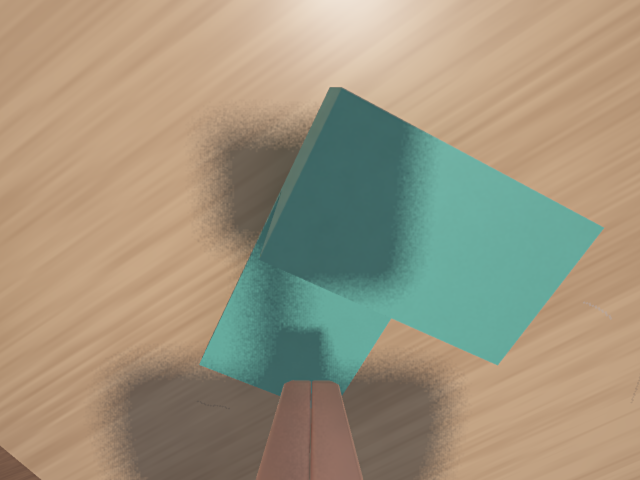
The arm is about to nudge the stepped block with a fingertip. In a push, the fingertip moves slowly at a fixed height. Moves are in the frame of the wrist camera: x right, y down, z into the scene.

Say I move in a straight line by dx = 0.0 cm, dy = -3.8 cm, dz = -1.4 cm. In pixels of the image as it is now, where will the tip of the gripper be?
(309, 220)

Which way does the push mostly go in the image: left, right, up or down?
up

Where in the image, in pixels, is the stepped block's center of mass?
(365, 235)

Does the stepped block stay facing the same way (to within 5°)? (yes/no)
no

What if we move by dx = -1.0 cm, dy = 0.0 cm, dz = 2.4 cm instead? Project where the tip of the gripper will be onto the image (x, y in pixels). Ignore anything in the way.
(278, 357)

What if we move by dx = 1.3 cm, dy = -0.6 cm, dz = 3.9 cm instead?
(355, 324)

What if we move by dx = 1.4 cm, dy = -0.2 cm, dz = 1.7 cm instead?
(363, 358)

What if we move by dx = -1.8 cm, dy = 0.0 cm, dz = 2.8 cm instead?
(251, 353)

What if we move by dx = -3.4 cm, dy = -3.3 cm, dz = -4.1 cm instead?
(43, 243)

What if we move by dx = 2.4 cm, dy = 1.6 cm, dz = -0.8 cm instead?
(425, 474)

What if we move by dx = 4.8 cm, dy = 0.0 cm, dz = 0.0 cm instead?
(520, 387)
